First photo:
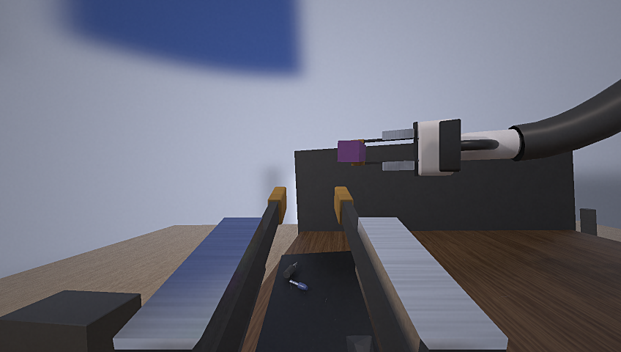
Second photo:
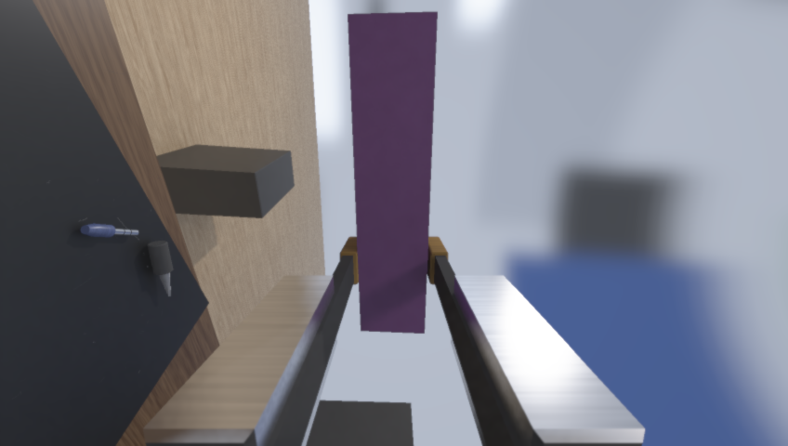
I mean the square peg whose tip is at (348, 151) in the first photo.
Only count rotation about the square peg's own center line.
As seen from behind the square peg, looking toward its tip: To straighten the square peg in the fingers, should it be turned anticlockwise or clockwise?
Clockwise
